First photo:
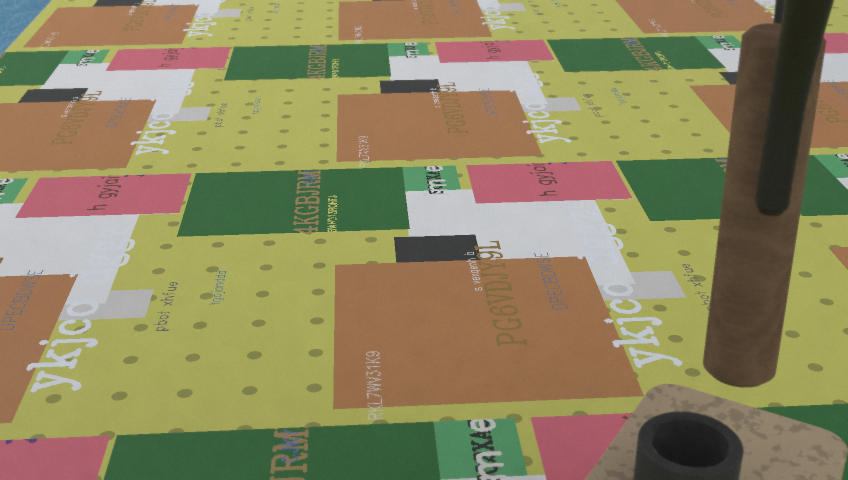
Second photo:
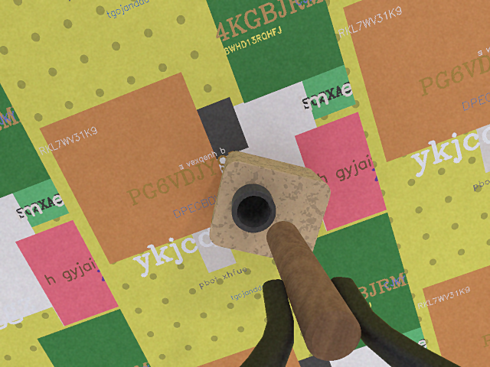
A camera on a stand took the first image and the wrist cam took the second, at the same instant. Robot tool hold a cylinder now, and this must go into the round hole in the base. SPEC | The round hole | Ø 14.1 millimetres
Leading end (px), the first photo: (738, 372)
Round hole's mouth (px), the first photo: (690, 440)
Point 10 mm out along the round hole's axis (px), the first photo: (696, 395)
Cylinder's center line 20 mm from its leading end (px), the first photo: (751, 275)
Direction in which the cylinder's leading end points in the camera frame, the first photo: [0.00, 0.91, 0.41]
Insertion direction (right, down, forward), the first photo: [0.00, 0.89, 0.46]
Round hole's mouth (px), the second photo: (253, 212)
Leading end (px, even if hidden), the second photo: (282, 235)
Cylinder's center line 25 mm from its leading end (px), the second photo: (296, 263)
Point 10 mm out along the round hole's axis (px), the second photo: (255, 220)
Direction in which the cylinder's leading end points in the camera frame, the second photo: [-0.08, -0.22, 0.97]
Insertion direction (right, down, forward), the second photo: [-0.03, -0.24, 0.97]
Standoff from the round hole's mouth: 9 mm
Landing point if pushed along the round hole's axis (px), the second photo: (279, 227)
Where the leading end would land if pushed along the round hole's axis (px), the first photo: (731, 413)

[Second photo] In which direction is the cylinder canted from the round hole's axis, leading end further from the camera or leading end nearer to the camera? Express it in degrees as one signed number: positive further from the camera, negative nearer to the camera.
0

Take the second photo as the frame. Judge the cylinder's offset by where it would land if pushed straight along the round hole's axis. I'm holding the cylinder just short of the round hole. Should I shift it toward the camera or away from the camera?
I should shift it toward the camera.

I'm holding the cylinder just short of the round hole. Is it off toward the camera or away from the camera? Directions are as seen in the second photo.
It's off away from the camera.

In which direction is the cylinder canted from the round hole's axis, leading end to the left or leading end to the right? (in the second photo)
Left

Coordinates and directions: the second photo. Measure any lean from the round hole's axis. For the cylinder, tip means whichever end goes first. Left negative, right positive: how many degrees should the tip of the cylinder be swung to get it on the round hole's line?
3°

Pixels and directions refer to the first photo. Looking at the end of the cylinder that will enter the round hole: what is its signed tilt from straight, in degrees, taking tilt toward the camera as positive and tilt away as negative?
3°

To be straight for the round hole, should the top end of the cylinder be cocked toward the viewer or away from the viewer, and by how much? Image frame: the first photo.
Toward the viewer, 3°

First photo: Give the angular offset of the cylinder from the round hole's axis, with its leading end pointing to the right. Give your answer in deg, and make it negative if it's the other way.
1

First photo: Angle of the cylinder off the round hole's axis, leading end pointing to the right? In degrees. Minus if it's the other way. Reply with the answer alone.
1
